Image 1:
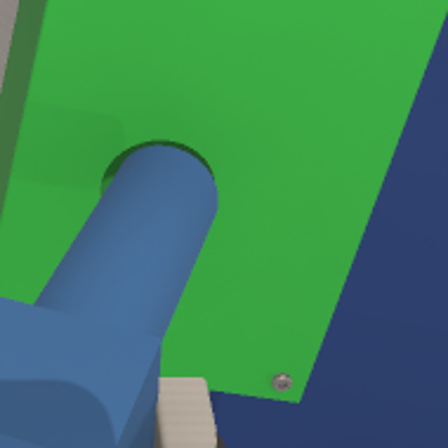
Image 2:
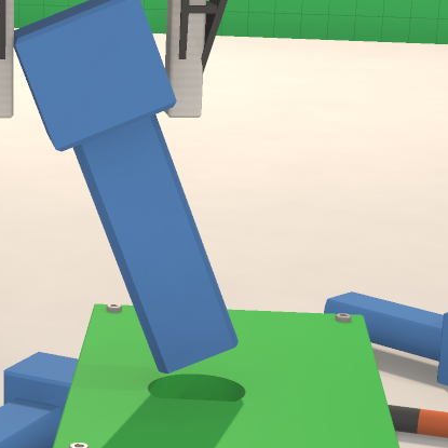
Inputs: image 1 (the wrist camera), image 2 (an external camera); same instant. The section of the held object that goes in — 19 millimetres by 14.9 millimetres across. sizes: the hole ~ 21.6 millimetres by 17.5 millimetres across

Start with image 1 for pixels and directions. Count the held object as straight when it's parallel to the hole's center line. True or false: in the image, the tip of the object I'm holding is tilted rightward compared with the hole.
True
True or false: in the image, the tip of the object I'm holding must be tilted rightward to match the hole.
False
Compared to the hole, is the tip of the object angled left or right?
Right.
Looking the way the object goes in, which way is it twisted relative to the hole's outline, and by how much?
Counterclockwise, 11°
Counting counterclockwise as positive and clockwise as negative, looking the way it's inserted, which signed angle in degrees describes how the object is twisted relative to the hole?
11°
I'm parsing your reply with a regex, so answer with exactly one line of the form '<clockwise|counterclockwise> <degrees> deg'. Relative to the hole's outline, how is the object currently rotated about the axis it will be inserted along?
counterclockwise 11 deg
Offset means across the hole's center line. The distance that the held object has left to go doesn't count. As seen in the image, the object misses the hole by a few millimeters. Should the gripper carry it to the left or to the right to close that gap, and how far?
To the left, 1.5 mm
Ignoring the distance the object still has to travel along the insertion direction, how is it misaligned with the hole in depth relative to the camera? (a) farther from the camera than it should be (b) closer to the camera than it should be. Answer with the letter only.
b
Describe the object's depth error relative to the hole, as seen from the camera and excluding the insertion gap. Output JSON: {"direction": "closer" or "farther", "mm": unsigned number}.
{"direction": "closer", "mm": 3.7}
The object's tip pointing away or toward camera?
away
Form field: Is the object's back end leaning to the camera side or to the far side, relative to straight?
The back end leans 8° to the camera side.
